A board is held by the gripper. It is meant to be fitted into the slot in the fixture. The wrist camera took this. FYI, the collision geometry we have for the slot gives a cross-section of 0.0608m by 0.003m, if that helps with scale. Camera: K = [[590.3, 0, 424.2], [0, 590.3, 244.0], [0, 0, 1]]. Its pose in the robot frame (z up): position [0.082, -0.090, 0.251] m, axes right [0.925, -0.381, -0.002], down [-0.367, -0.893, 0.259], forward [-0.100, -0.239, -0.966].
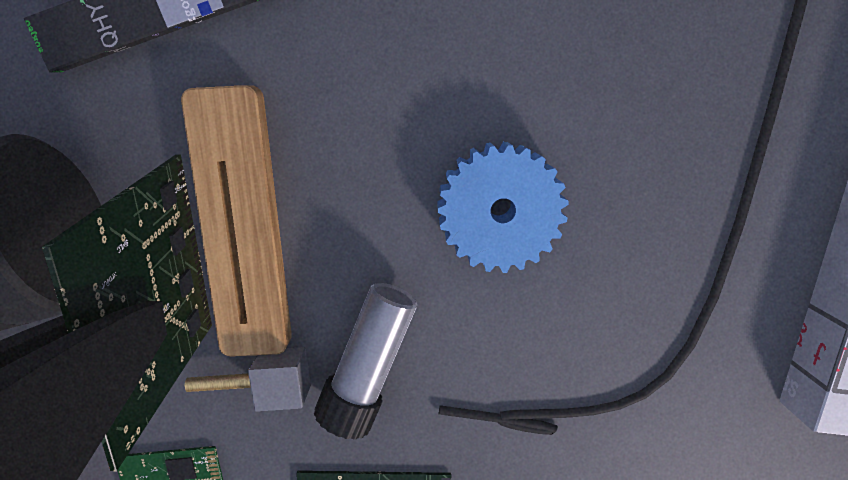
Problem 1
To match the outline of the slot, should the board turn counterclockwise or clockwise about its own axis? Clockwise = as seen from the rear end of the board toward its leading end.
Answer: Counterclockwise
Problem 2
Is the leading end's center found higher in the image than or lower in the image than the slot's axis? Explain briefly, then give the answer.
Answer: Leading end at [195, 245], slot at [232, 245]
Gap along the axis ≈ 25.1 mm
Pushed straight in, it lands at [221, 227]
Its miss has a component of 18.5 px toward the top of the picture
Scale that way ≈ 2.71 px/mm
Offset = 18.5 / 2.71 = 6.8 mm
Answer: Higher
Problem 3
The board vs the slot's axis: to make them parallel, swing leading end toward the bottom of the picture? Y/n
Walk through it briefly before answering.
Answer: Leading end at [195, 245]
30 mm back along its center line: [152, 292]
If it were straight, that would be at [153, 274]
The difference has a component of 18.5 px toward the bottom of the picture
At about 3.55 px/mm, that's 18.5 / 3.55 = 5.2 mm
Its rear end leans asin(5.2 / 30) = 10° that way, so its leading end points toward the top of the picture
Answer: Yes
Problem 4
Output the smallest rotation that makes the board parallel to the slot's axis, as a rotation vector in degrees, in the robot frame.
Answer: [-9, 5, 0]
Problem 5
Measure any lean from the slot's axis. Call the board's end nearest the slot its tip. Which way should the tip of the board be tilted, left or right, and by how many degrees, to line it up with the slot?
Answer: Left, 2 degrees
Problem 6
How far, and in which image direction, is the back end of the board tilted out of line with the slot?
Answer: 2° to the left
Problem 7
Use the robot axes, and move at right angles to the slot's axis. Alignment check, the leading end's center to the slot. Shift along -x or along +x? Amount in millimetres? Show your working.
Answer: Move right ≈ 3.4 mm, along [0.92, -0.38, 0.00]
Move toward the bottom of the picture ≈ 6.8 mm, along [-0.38, -0.92, 0.00]
x: 3.4 × 0.92 + 6.8 × -0.38 = 0.5 mm
Answer: +x, 0.5 mm
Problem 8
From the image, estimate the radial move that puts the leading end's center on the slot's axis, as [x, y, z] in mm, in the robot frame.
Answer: [0.5, -7.6, 0.0]
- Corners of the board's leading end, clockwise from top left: [176, 157], [181, 157], [211, 322], [207, 322]
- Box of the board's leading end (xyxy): [176, 157, 211, 322]
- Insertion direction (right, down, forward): [0.00, -0.26, 0.97]
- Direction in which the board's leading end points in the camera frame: [0.03, -0.42, 0.91]
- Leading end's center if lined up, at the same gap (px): [207, 266]
